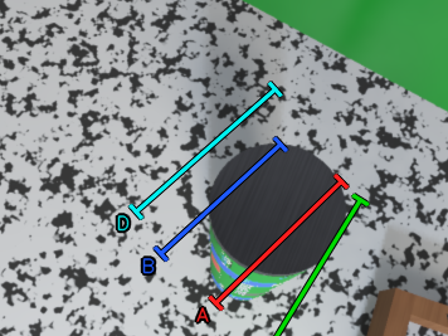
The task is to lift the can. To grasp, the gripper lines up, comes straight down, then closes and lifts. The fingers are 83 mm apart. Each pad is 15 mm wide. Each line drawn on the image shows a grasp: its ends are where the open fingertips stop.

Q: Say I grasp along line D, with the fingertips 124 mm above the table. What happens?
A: The fingers miss it, and close on air.
